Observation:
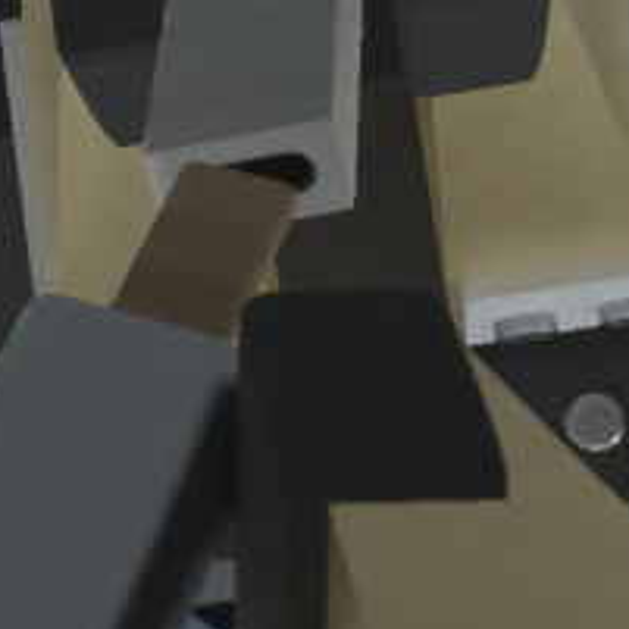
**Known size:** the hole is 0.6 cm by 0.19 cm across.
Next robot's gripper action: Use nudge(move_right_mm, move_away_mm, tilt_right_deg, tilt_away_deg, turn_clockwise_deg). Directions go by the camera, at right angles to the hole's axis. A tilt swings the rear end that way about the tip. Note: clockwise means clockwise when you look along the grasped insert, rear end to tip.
nudge(0.3, 2.0, 15, -14, -18)
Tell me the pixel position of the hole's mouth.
(247, 181)
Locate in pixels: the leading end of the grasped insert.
(241, 183)
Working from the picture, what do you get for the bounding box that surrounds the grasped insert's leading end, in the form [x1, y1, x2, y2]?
[183, 159, 299, 206]
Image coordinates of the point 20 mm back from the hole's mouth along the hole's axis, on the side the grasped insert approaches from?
(221, 444)
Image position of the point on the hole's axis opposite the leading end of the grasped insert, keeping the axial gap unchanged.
(243, 221)
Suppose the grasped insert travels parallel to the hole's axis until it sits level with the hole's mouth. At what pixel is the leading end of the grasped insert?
(245, 144)
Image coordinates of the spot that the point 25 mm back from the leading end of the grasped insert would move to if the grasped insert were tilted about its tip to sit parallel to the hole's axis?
(205, 537)
